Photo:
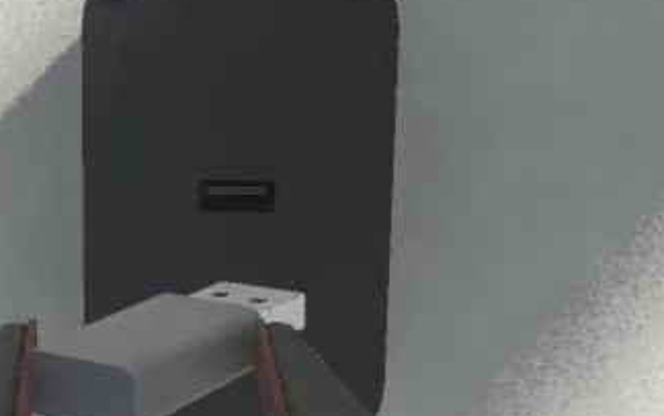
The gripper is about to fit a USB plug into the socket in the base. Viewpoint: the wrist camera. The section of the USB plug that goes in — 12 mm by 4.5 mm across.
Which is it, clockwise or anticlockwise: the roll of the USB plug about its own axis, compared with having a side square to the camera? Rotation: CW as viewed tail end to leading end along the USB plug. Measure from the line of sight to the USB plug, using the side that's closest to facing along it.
clockwise
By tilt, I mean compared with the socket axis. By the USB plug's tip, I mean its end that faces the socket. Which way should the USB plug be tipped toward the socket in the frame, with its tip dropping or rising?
dropping
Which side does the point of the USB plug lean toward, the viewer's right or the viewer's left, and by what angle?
The viewer's right, 28.8°
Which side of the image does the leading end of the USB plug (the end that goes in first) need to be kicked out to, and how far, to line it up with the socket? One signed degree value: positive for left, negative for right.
28.8°
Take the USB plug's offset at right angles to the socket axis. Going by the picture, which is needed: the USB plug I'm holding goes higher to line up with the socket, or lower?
higher
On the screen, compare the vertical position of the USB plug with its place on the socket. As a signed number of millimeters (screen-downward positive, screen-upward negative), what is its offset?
+7 mm
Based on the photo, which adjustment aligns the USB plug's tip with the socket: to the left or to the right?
left
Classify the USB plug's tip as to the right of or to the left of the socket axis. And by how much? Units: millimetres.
right, 6 mm
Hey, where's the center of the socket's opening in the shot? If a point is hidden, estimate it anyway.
[236, 196]
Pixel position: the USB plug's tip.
[262, 304]
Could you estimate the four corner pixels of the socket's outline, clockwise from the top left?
[198, 180], [275, 181], [274, 213], [197, 211]
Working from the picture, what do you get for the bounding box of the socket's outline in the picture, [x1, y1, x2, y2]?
[197, 180, 275, 213]
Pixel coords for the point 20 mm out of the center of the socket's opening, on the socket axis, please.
[229, 211]
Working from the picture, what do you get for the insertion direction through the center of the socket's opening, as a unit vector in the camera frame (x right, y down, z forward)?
[0.10, -0.22, 0.97]
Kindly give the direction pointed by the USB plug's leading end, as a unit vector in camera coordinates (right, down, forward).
[0.56, -0.27, 0.78]
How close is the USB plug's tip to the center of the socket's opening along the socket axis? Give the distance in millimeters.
Can't tell exactly from nearly end-on: probably 54 to 78 mm. A side view would help.
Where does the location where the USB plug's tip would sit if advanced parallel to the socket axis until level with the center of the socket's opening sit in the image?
[273, 238]
